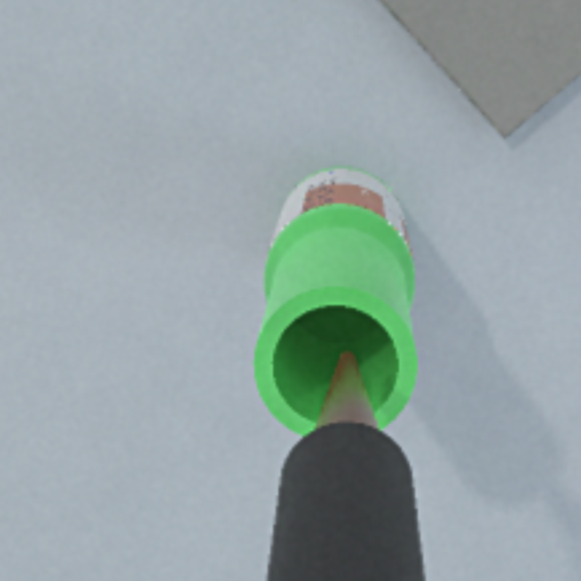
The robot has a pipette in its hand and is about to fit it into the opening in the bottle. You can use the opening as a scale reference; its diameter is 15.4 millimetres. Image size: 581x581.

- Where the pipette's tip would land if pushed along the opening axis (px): [347, 343]
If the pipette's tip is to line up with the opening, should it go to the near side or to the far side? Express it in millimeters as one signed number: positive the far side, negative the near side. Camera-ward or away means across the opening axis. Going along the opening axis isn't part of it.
2.9
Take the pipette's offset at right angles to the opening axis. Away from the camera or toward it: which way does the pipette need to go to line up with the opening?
away
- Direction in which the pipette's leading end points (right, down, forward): [0.02, -0.39, 0.92]
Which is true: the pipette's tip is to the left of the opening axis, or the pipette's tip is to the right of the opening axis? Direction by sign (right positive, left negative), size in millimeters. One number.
1.4
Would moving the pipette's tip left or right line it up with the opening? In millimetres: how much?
Left, 1.4 mm
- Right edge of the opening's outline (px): [398, 368]
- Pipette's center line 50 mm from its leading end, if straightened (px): [344, 530]
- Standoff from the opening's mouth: 6.7 mm
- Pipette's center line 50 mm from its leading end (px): [346, 530]
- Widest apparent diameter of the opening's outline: 126 px
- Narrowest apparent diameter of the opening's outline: 120 px
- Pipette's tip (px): [347, 358]
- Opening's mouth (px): [335, 366]
